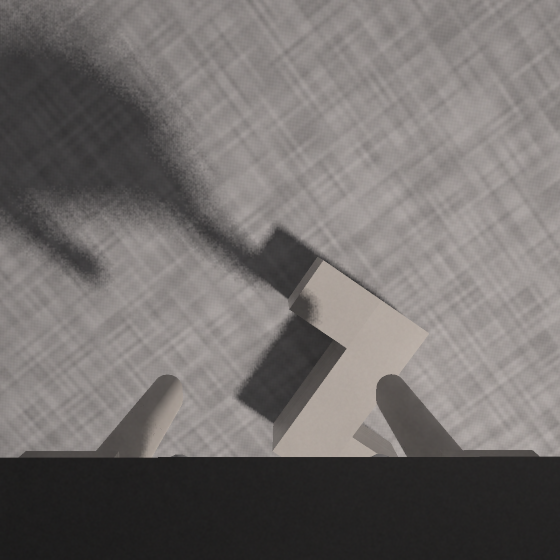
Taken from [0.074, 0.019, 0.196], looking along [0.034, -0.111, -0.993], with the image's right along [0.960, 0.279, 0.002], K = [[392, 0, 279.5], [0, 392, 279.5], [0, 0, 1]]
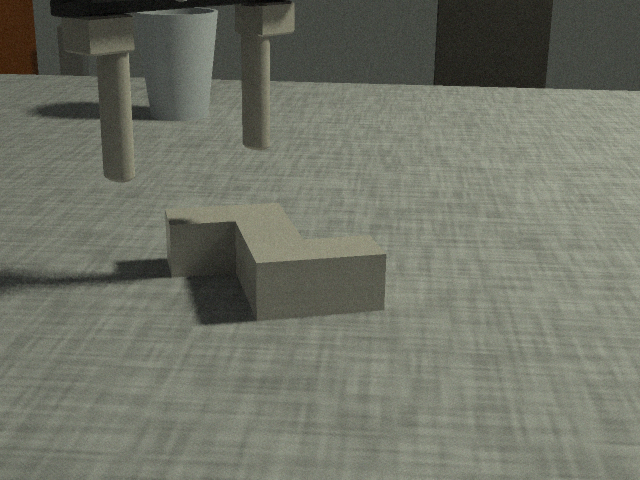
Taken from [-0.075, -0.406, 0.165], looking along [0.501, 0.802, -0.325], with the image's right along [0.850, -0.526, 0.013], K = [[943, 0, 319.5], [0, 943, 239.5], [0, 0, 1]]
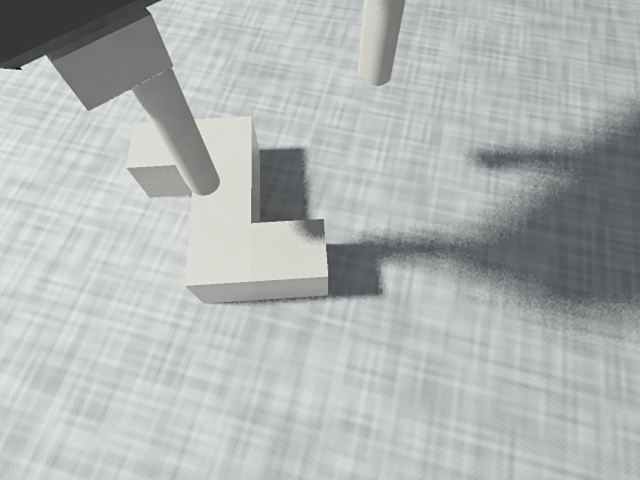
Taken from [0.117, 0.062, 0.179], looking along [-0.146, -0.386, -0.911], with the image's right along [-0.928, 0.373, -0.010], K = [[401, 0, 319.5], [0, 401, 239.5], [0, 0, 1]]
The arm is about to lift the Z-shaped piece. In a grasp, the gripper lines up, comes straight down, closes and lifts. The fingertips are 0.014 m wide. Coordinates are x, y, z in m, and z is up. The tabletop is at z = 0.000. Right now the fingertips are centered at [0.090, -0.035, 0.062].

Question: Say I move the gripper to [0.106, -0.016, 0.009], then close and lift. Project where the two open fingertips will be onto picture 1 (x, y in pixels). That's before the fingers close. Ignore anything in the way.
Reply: [251, 322] and [391, 322]

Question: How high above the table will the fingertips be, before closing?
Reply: 0.009 m

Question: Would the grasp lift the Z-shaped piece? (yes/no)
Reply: no
